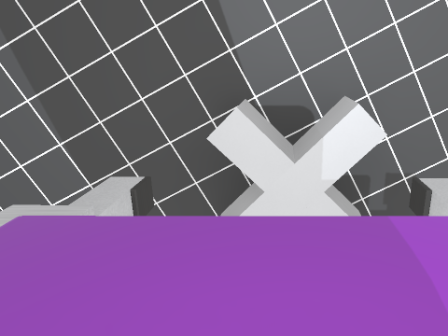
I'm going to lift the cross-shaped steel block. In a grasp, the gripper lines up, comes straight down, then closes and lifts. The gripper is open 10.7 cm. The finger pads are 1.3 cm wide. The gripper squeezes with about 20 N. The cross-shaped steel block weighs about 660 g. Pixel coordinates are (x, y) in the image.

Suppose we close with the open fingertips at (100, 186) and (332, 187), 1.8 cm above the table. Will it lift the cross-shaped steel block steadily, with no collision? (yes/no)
no
